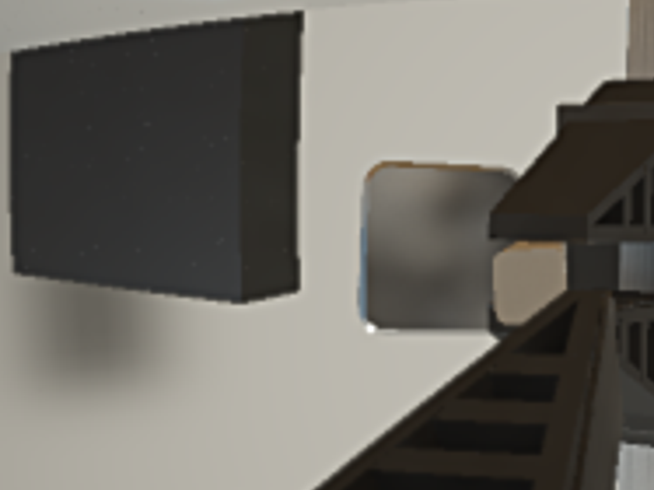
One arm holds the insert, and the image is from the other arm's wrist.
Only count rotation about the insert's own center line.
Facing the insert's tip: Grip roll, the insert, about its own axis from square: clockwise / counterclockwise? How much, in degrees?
5° counterclockwise
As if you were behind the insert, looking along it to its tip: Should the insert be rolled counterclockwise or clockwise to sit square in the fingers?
counterclockwise
